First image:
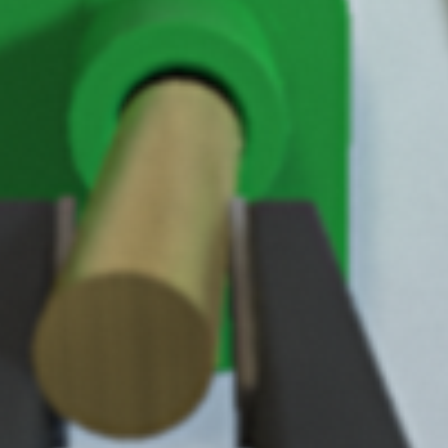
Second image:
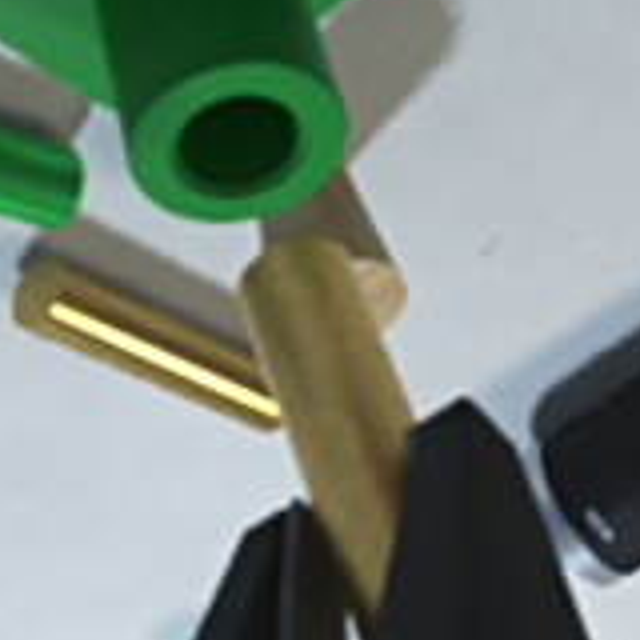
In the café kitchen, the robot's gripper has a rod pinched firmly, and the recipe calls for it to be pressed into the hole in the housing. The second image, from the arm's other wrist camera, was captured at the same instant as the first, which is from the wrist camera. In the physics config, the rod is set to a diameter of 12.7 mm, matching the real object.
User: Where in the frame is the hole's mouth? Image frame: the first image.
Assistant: [177, 131]
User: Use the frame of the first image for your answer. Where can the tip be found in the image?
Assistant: [178, 142]
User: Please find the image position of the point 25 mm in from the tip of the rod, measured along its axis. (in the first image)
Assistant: [159, 217]
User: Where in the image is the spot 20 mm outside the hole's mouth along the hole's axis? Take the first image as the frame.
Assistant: [179, 183]
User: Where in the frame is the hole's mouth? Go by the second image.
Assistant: [240, 148]
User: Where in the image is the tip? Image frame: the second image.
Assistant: [294, 280]
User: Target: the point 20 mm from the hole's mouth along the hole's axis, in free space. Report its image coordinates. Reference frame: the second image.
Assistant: [278, 288]
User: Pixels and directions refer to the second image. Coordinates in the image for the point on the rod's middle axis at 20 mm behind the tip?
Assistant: [350, 426]
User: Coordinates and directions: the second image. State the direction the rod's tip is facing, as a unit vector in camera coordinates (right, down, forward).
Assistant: [-0.31, -0.79, 0.53]
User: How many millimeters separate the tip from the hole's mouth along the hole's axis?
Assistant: 17.3 mm
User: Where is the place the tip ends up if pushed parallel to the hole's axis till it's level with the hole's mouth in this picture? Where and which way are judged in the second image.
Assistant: [261, 161]
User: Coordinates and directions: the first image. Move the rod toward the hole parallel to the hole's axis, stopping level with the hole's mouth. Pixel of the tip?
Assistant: [175, 101]
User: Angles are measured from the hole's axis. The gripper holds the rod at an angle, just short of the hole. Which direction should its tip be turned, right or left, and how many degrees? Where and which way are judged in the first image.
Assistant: Left, 5 degrees
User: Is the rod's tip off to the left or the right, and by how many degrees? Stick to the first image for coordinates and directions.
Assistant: The right, 5°
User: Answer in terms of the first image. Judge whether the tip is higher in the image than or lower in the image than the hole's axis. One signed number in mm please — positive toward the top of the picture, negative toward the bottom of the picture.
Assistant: +3.4
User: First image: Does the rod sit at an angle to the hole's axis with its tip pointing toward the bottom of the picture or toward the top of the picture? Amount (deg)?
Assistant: 0 deg
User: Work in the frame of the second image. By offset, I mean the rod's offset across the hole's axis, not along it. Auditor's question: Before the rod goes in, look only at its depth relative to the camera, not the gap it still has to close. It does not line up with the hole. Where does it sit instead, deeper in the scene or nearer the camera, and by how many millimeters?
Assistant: Deeper in the scene, 2.9 mm
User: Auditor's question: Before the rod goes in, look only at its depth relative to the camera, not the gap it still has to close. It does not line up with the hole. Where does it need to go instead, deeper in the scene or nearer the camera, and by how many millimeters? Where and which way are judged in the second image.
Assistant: Nearer the camera, 2.9 mm
